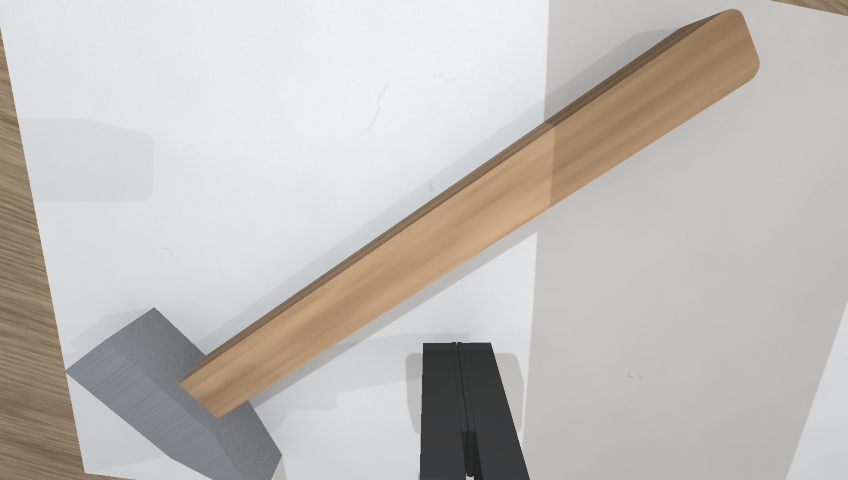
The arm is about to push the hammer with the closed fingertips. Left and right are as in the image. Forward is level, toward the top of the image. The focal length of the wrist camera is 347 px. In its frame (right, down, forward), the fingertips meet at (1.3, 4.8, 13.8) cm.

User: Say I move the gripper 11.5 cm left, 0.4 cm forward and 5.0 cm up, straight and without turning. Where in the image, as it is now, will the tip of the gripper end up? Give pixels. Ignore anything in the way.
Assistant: (29, 468)

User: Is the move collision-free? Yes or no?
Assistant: Yes

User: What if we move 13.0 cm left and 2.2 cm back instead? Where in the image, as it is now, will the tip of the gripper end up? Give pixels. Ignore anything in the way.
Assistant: (145, 402)
